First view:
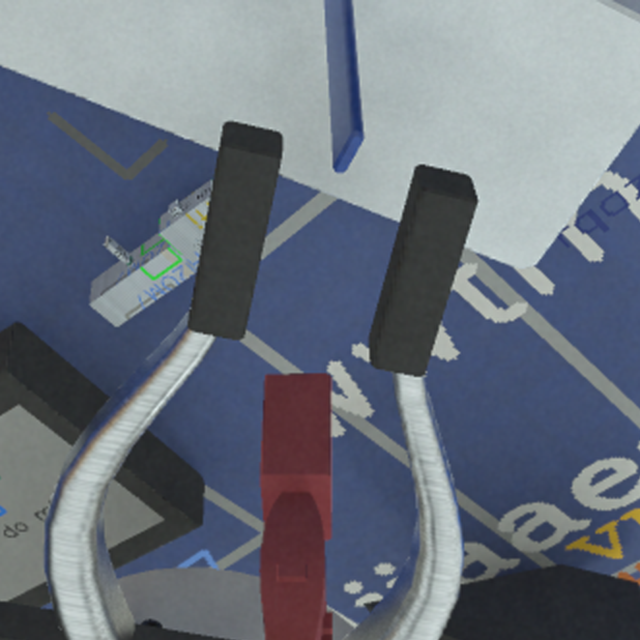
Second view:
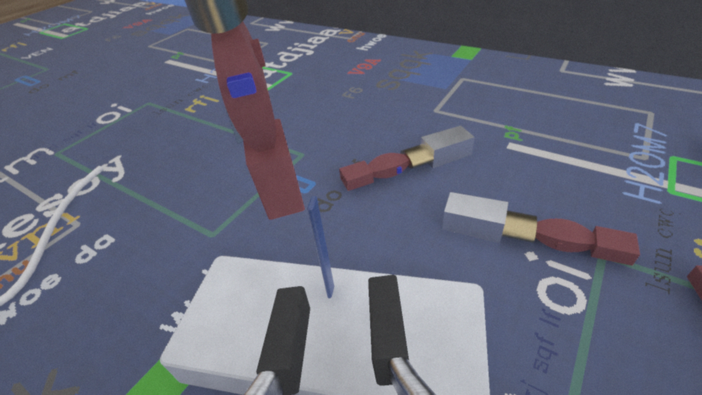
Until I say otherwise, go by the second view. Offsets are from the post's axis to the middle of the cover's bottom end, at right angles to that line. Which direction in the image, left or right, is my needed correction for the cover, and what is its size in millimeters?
Right, 7.5 mm
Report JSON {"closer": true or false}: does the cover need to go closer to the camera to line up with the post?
{"closer": false}
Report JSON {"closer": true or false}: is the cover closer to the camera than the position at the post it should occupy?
{"closer": true}
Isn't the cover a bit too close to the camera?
Yes
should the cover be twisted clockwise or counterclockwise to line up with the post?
clockwise
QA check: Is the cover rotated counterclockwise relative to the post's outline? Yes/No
Yes
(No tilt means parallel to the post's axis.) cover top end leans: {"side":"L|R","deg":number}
{"side":"L","deg":2.0}
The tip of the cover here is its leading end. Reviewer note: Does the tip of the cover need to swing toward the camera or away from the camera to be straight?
The tip needs to swing 3.6° toward the camera.
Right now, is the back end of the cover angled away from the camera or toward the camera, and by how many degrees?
Toward the camera, 3.6 degrees
